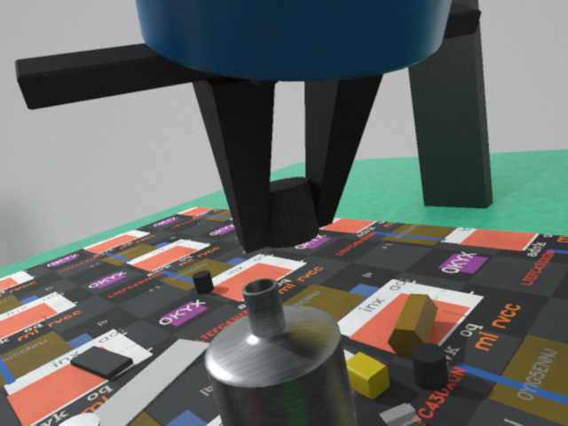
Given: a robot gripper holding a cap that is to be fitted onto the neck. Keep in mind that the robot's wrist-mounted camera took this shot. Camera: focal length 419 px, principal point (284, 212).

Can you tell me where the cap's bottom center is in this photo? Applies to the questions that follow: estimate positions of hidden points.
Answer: (291, 237)
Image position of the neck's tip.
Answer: (259, 285)
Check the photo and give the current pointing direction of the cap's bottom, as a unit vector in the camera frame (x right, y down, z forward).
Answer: [0.20, 0.95, 0.26]
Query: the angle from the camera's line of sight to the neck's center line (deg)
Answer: 66 degrees
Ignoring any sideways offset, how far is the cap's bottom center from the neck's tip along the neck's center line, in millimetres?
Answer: 8.0 mm
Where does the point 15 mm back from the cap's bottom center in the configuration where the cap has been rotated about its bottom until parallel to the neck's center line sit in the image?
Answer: (282, 189)
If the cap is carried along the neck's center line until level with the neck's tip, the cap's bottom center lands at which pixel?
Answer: (296, 262)
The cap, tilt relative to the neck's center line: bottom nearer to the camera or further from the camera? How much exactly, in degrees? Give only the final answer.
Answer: 0 degrees
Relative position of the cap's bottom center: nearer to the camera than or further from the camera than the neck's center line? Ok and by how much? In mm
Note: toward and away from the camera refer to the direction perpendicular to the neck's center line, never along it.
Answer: Further, 11.2 mm
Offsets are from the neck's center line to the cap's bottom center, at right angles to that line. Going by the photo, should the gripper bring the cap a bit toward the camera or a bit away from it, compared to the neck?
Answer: A bit toward the camera, 11.2 mm.
